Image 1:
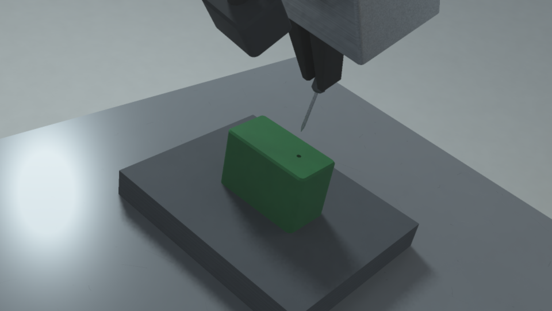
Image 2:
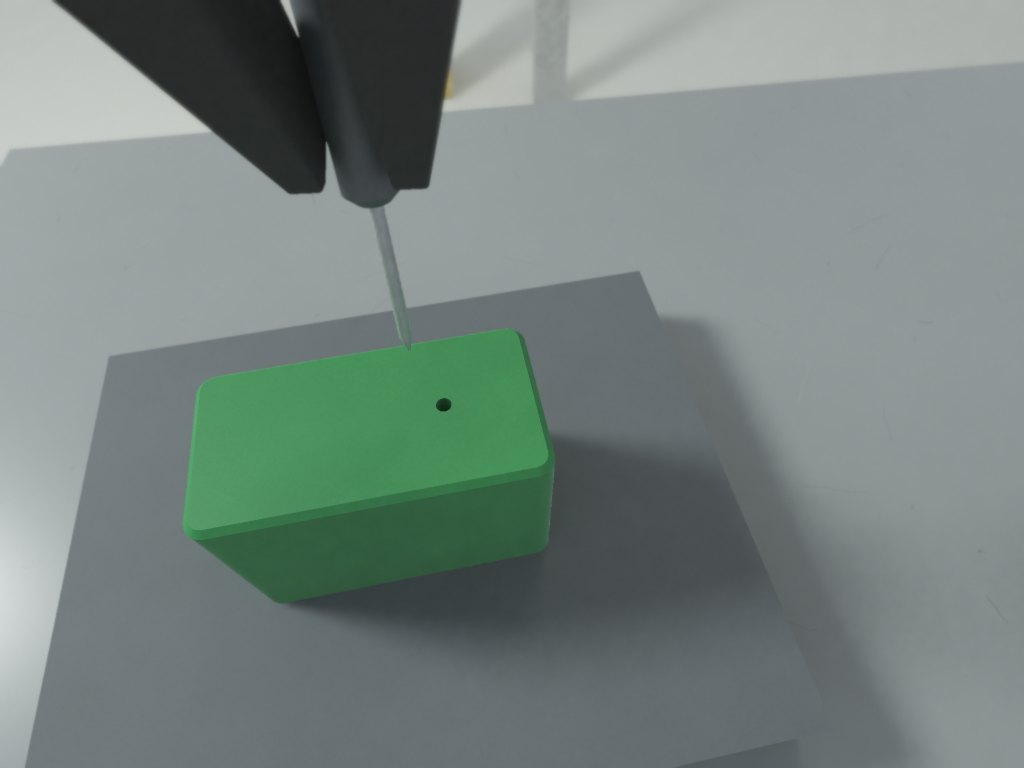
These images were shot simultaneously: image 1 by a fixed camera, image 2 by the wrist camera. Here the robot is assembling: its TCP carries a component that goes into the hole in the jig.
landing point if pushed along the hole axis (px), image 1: [296, 152]

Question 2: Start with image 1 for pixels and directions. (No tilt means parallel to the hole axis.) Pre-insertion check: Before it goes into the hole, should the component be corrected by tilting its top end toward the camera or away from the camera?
Its top end should be tilted 13° toward the camera.

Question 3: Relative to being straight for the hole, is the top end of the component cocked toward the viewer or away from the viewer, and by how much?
Away from the viewer, 13°
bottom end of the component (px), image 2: [409, 351]
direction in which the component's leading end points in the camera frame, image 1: [-0.34, 0.87, 0.37]

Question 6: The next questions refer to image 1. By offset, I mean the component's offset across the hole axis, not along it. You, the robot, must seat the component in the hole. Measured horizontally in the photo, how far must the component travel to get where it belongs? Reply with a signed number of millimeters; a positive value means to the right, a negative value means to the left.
+2.4 mm

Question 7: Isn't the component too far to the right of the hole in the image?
No

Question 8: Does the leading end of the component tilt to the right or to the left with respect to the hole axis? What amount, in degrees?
8 degrees left

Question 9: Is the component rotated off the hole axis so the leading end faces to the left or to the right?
left
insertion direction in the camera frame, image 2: [0.02, 0.55, 0.83]
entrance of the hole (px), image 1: [298, 156]
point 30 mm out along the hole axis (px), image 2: [424, 316]
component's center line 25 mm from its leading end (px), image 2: [382, 236]
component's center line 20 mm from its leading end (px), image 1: [311, 106]

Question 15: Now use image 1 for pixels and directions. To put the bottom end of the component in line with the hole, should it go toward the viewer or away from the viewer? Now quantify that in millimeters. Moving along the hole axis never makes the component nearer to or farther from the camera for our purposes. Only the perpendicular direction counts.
4.4 mm toward
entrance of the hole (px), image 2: [443, 404]
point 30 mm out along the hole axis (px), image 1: [306, 121]
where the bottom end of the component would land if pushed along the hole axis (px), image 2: [422, 399]
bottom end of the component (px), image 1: [301, 131]
